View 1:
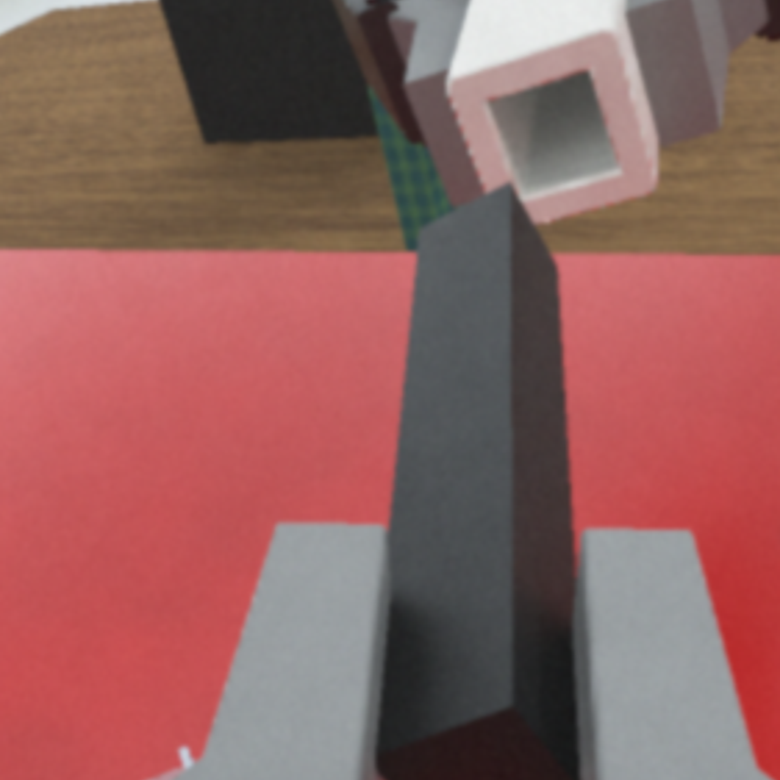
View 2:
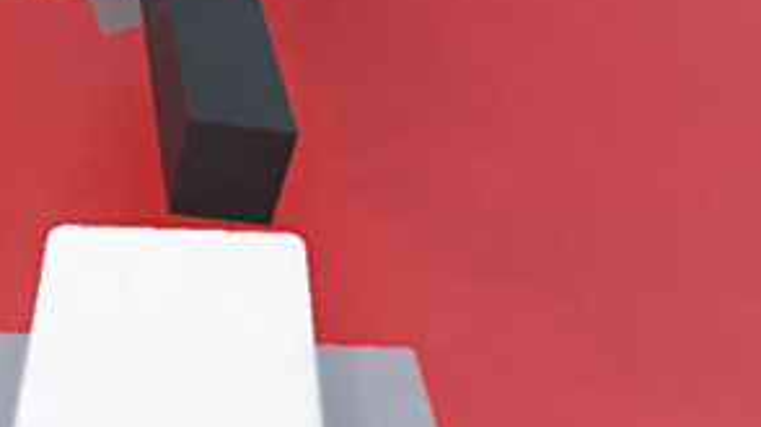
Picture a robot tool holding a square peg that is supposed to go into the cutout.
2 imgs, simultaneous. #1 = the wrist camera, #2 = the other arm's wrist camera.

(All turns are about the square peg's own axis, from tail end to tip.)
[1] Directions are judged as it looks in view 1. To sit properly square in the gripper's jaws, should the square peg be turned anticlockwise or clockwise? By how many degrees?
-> 30 degrees clockwise
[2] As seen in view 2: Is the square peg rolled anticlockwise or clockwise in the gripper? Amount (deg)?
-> 30 degrees clockwise
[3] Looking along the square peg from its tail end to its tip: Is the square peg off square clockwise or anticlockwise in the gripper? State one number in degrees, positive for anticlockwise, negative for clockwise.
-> 30
